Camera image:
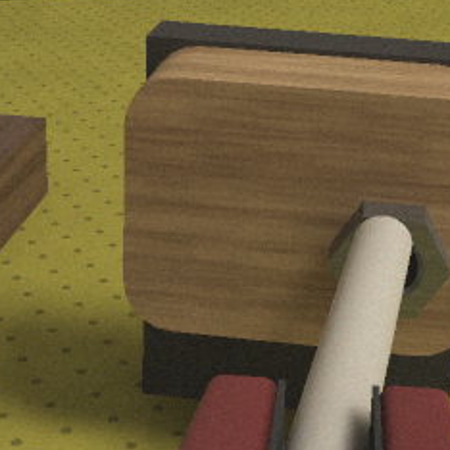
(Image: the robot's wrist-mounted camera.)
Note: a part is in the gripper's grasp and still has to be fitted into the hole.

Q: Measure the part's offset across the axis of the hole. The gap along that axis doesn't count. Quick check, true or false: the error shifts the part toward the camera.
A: True

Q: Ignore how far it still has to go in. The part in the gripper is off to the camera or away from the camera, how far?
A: To the camera, 9.3 mm.

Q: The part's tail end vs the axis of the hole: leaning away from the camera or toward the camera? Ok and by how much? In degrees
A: away, 1 deg

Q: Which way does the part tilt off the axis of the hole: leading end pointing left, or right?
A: right

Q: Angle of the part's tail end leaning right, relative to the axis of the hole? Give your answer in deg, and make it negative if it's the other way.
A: -6

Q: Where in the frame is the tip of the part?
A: [382, 242]

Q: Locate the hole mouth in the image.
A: [388, 269]

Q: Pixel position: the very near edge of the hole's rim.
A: [388, 242]

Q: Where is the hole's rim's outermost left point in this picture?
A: [359, 268]

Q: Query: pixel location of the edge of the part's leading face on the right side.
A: [412, 243]

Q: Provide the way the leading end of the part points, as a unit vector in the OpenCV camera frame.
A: [0.22, -0.39, 0.89]

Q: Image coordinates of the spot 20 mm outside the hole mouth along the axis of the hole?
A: [389, 314]

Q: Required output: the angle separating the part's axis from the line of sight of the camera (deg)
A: 26 deg

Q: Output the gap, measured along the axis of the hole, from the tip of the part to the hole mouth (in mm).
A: 7.6 mm

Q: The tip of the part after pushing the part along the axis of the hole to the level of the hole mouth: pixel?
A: [383, 227]
